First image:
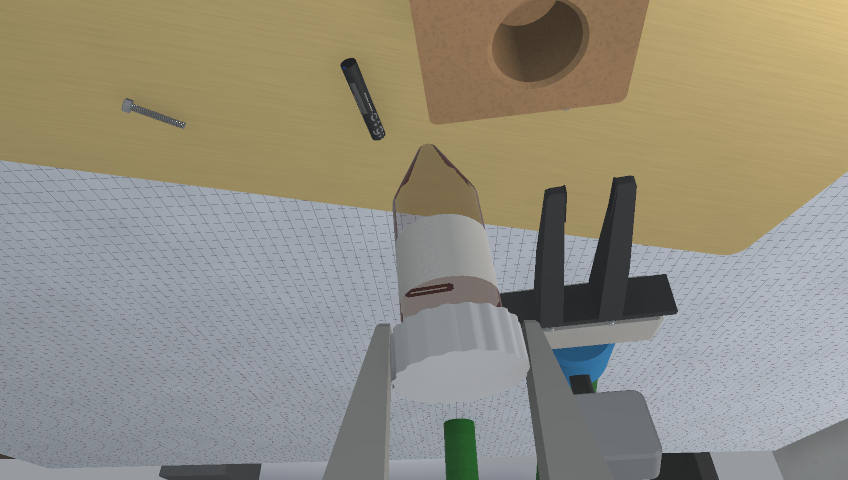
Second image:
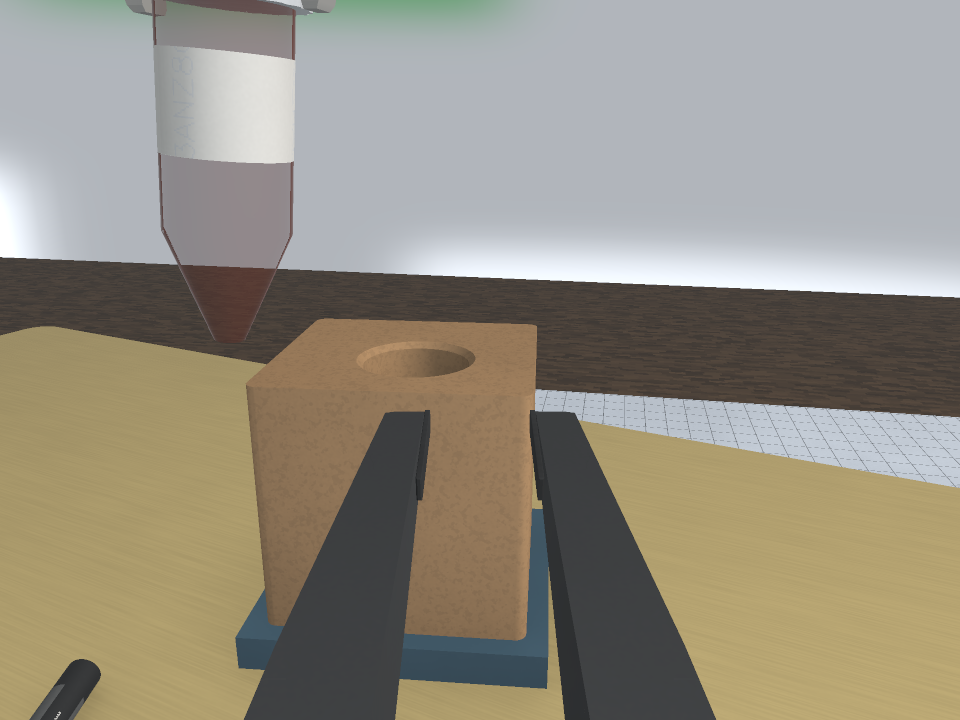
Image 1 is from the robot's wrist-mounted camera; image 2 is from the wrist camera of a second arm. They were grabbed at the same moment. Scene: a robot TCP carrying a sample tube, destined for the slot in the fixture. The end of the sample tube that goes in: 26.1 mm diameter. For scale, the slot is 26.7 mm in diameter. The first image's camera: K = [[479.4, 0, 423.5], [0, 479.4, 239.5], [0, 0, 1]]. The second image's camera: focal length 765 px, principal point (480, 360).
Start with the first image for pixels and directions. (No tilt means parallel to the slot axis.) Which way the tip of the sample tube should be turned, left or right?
It should be turned to the right.
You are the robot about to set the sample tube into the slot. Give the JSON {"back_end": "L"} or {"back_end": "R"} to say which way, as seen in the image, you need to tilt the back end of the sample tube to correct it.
{"back_end": "L"}
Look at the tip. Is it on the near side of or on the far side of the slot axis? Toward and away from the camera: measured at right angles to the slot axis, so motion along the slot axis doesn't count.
Far side
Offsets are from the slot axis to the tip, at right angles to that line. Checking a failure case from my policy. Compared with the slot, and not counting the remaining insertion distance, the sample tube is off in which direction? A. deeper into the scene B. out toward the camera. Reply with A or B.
A
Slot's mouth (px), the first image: (537, 46)
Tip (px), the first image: (427, 151)
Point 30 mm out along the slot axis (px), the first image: (555, 112)
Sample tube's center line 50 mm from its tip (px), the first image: (446, 277)
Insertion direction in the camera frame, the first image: [-0.01, -0.80, 0.59]
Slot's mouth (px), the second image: (416, 358)
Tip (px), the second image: (229, 338)
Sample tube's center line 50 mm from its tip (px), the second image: (226, 97)
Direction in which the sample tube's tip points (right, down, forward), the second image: [-0.09, 0.95, 0.31]
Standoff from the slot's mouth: 11.4 mm
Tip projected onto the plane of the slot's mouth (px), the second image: (234, 387)
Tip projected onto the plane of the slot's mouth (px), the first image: (427, 128)
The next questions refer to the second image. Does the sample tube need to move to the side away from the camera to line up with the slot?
Yes
